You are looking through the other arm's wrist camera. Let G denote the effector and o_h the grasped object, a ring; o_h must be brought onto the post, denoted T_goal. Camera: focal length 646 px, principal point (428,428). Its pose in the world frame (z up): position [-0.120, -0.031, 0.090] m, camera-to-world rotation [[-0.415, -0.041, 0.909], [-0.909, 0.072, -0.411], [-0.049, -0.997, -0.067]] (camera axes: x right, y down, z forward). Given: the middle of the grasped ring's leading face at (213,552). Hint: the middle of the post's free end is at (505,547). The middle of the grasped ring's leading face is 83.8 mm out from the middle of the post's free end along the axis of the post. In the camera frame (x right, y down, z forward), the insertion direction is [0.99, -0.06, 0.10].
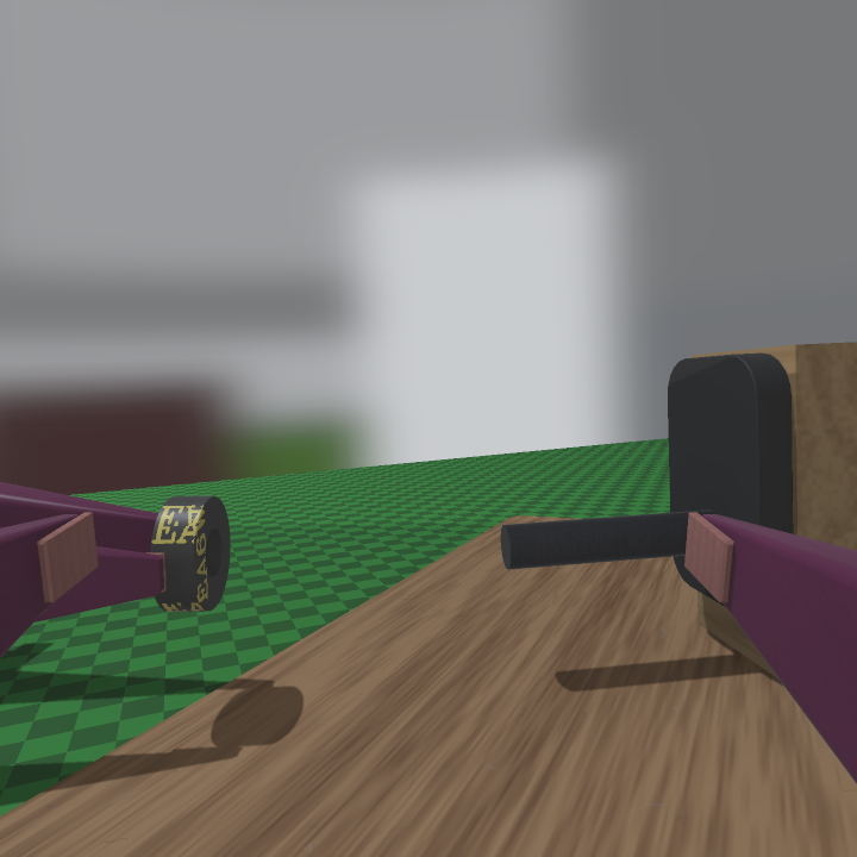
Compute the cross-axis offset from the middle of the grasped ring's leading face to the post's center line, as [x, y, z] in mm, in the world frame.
[1.1, -0.4, -5.1]

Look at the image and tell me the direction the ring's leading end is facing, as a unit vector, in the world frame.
[-0.41, -0.91, -0.04]

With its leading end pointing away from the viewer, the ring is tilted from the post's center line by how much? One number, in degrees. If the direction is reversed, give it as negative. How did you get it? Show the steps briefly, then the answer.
If it were straight, the ring would be seen about 103° from end-on
It's seen about 108° from end-on
Its back end leans 108 - 103 = 5° away from the viewer, so its leading end points toward the viewer
=> -5

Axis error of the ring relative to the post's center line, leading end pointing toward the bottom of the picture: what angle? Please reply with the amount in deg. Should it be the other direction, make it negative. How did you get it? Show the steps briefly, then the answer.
Leading end at (213,552)
10 mm back along its center line: (178,553)
If it were straight, that would be at (177,555)
The difference has a component of 2.2 px toward the top of the picture
At about 3.62 px/mm, that's 2.2 / 3.62 = 0.6 mm
Its back end leans asin(0.6 / 10) = 3° that way, so its leading end points toward the bottom of the picture
=> 3

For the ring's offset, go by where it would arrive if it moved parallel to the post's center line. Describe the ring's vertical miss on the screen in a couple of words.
Too far up

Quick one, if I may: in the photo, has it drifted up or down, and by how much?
Up, 4.7 mm

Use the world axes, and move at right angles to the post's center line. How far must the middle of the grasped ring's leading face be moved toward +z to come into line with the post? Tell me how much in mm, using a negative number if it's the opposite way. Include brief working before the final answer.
Move toward the bottom of the picture ≈ 4.7 mm, along [-0.23, 0.08, -0.97]
Move away from the viewer ≈ 2.4 mm, along [0.92, -0.30, -0.24]
z: 4.7 × -0.97 + 2.4 × -0.24 = -5.1 mm
=> -5.1

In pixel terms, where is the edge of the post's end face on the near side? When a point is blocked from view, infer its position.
(510,547)

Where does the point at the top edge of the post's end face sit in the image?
(503,524)

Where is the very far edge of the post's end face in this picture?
(501,547)

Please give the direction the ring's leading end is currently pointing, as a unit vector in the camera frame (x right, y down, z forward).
[1.00, -0.01, 0.01]

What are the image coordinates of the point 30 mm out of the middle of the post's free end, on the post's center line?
(405,554)

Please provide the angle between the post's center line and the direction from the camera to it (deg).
78°

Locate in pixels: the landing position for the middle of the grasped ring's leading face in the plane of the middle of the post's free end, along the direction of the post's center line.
(505,531)

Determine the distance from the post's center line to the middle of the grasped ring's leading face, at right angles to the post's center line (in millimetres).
5.3 mm
